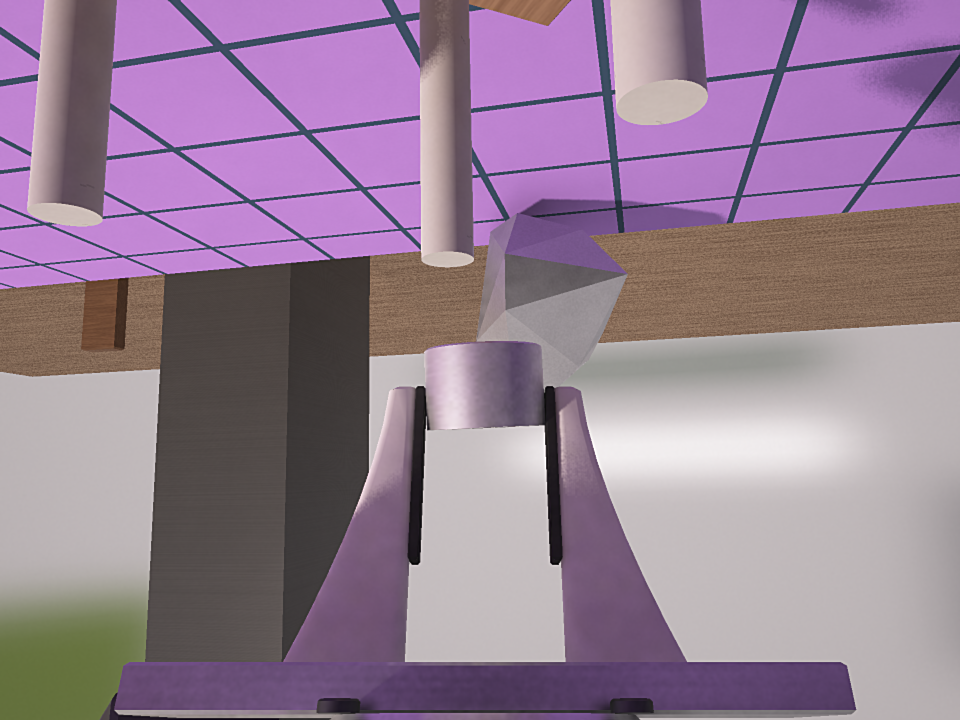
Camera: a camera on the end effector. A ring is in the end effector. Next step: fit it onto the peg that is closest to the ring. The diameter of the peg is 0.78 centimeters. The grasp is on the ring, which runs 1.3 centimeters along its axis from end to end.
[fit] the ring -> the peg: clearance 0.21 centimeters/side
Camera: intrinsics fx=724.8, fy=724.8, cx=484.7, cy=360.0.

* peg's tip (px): (447, 259)
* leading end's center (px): (482, 348)
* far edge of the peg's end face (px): (448, 267)
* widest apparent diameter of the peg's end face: 53 px
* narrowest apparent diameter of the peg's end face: 16 px
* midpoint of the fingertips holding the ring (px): (485, 390)
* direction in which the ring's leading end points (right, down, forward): [-0.04, -0.99, 0.10]
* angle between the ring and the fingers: 22°
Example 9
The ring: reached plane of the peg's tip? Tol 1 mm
no
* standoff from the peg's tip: 10.9 mm
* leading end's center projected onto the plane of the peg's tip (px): (481, 284)
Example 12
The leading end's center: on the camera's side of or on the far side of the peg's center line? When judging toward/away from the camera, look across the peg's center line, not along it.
far side
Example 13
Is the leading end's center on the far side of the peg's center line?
yes
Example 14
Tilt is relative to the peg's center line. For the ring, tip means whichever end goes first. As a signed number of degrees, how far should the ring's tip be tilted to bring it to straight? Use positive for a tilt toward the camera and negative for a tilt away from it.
-3°
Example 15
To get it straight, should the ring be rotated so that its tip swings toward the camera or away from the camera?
Away from the camera
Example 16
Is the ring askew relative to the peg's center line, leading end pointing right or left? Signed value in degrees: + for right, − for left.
-1
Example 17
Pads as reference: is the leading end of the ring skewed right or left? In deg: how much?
2° left
